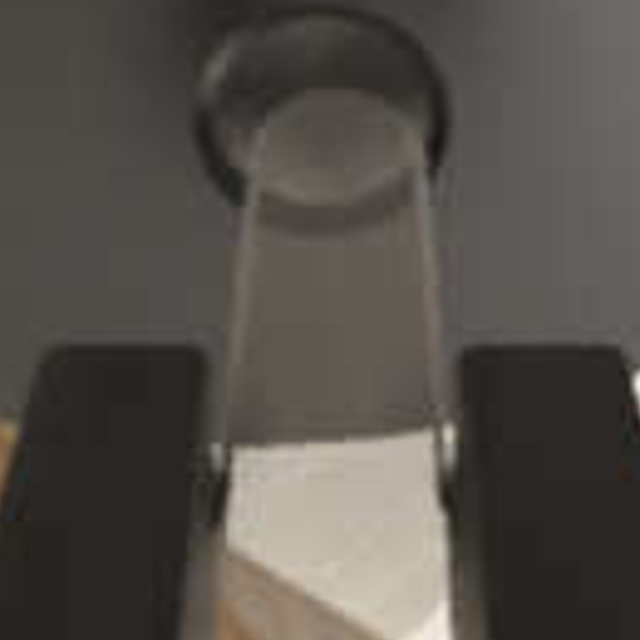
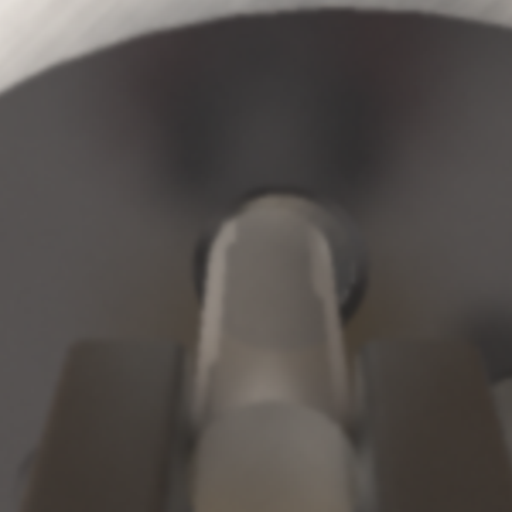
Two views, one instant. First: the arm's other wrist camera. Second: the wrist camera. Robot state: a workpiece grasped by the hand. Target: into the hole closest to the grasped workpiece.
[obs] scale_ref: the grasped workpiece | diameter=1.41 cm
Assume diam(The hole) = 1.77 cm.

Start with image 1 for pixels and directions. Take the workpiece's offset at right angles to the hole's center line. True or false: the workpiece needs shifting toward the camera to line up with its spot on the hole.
True
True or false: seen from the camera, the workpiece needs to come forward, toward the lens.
True
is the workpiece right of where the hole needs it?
yes
